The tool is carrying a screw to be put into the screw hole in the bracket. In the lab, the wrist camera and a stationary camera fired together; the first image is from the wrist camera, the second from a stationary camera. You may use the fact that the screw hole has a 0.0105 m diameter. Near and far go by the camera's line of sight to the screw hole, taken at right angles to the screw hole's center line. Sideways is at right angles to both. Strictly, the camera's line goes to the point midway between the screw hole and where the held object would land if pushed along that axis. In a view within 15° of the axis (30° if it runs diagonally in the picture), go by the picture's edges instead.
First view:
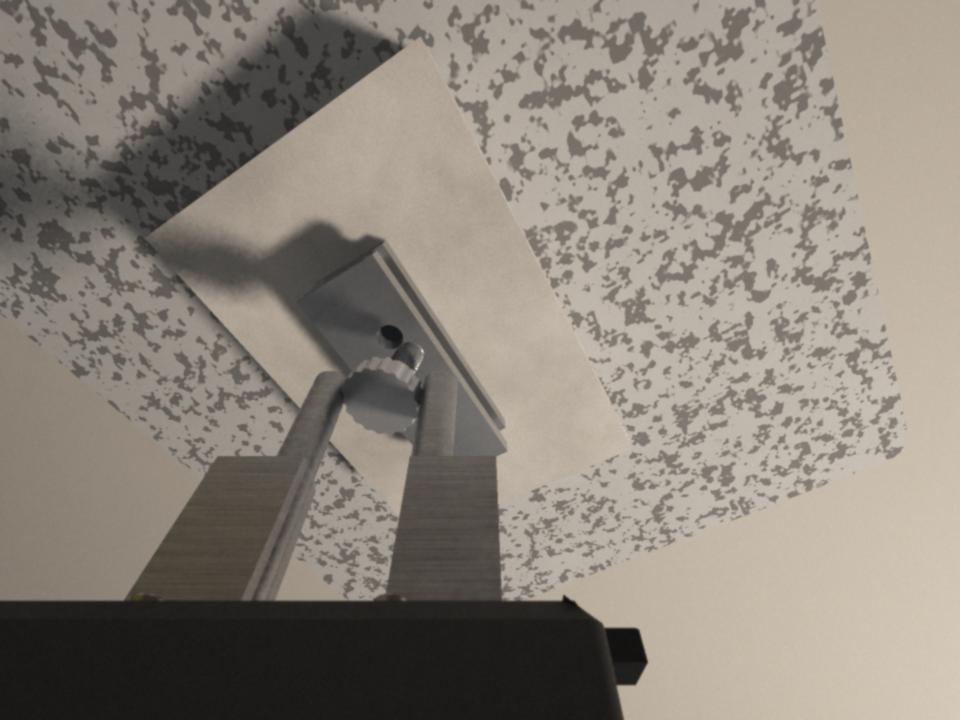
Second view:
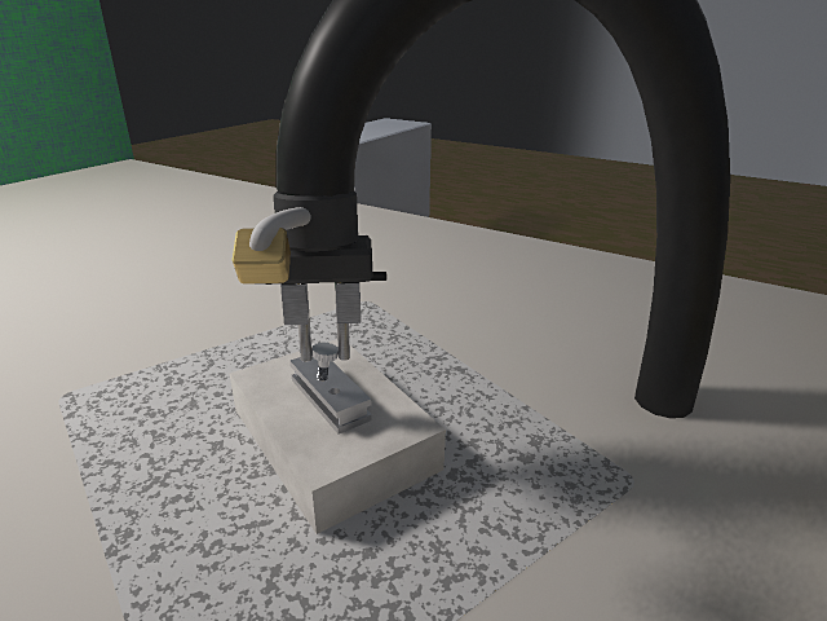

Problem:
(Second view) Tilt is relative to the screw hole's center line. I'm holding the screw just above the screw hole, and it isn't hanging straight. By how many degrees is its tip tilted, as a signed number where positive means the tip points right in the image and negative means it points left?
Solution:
-9.0°
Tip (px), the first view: (411, 352)
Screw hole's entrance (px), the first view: (389, 337)
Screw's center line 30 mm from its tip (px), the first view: (382, 398)
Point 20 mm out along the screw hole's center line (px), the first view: (379, 360)
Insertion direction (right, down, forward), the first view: [0.00, -0.46, 0.89]
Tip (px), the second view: (322, 378)
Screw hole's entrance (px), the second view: (334, 391)
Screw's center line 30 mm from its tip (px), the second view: (325, 351)
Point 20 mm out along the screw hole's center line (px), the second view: (333, 373)
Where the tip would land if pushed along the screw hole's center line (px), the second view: (323, 392)
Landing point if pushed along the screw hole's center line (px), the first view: (416, 335)
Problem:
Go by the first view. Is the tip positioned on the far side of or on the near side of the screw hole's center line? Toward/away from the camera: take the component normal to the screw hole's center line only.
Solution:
Near side
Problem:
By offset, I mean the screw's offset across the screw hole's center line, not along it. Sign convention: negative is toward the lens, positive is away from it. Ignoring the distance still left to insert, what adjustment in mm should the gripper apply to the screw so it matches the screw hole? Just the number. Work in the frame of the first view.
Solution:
5
